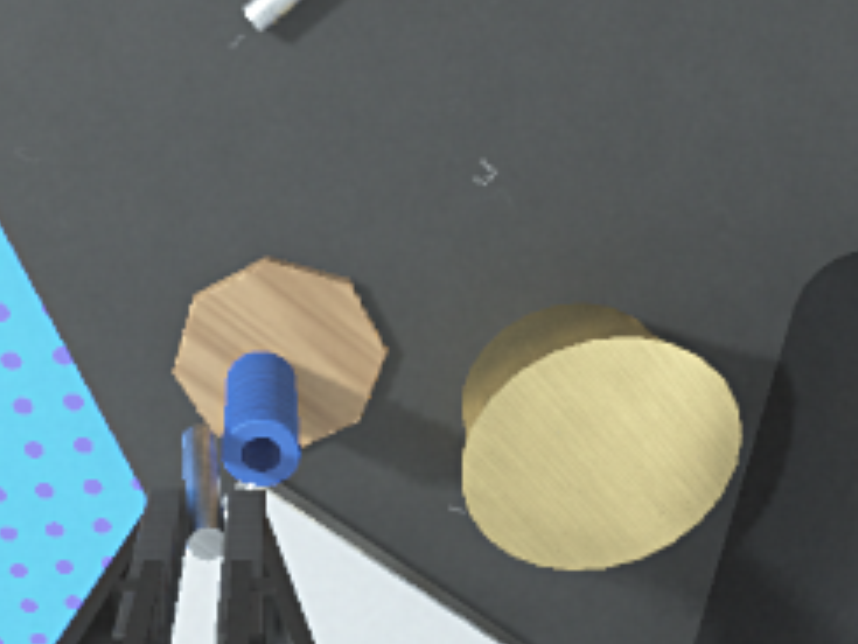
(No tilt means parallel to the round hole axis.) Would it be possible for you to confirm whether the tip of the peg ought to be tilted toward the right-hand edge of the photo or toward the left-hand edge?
It ought to be tilted toward the right-hand edge.
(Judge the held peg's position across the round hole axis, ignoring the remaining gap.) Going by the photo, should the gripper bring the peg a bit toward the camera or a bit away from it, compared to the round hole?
A bit away from the camera, 3.0 mm.
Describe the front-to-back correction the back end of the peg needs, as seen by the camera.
Leaning away from the camera
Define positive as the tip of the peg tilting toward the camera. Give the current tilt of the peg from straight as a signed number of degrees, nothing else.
-5
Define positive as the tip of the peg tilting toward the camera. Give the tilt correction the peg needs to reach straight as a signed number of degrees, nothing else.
5
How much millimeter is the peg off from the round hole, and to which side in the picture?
11.7 mm to the left
